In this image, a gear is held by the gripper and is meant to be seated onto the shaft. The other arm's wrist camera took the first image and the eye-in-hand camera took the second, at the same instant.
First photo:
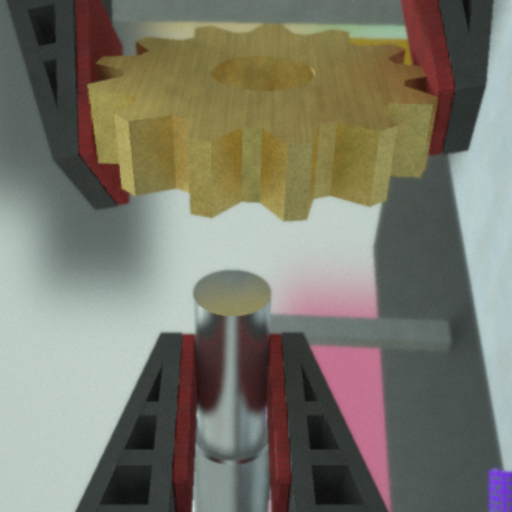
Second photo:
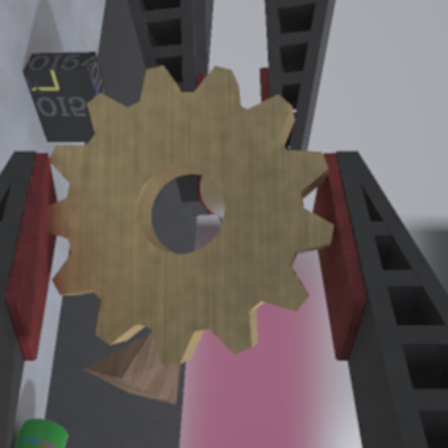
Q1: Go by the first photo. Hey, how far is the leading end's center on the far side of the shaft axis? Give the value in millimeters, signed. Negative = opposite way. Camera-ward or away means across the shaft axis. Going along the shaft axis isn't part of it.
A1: 9
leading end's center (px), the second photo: (191, 214)
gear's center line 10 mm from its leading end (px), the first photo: (262, 77)
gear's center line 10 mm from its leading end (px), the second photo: (180, 209)
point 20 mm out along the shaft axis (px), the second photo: (216, 171)
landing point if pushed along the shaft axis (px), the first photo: (257, 263)
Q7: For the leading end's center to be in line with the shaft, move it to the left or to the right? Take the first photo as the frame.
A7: left
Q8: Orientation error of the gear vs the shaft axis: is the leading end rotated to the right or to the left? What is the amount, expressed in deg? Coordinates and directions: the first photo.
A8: 0°
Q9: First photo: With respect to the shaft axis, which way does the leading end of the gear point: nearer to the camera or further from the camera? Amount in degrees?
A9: nearer, 1°
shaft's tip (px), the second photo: (230, 187)
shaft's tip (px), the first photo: (232, 291)
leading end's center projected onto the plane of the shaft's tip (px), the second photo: (211, 227)
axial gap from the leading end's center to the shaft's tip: 24 mm
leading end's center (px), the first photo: (261, 140)
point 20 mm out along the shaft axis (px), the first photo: (232, 186)
